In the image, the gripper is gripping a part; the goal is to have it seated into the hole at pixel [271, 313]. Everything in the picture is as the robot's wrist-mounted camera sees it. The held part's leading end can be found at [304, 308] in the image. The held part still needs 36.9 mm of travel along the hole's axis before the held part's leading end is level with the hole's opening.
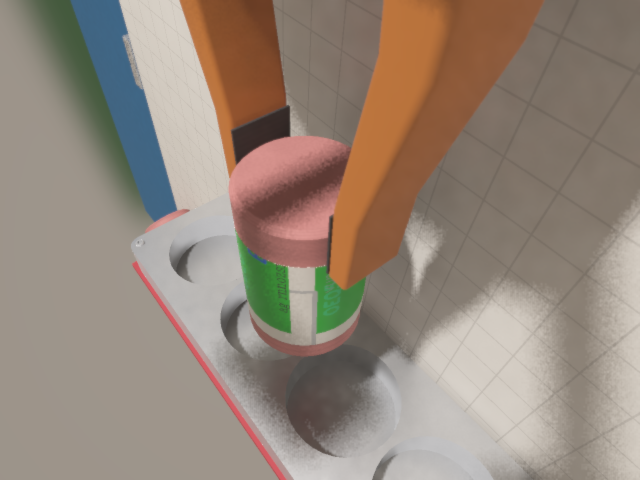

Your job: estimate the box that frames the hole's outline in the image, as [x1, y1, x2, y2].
[220, 272, 322, 360]
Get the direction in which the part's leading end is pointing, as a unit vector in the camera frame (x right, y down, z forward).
[0.00, 0.65, 0.76]
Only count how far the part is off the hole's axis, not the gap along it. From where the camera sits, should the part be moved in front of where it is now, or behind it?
behind
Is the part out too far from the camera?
No
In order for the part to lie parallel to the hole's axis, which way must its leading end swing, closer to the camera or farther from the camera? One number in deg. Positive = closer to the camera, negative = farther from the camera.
0.1
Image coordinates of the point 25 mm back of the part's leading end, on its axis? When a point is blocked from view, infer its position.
[304, 271]
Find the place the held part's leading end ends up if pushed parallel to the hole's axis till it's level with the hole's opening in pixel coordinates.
[305, 351]
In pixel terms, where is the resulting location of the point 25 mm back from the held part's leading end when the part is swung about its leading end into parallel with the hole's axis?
[304, 271]
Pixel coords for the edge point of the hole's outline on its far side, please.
[270, 272]
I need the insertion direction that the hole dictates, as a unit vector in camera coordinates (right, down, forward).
[0.00, 0.65, 0.76]
